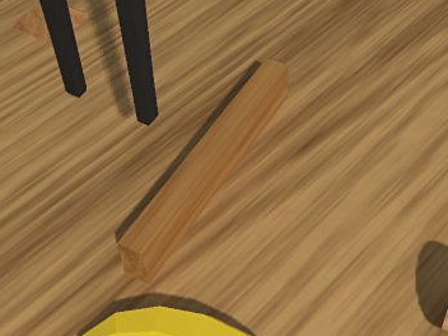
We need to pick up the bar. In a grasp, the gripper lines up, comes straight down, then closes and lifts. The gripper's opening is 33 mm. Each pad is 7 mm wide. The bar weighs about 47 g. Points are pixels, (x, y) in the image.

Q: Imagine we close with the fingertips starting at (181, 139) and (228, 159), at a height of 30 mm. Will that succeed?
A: No.
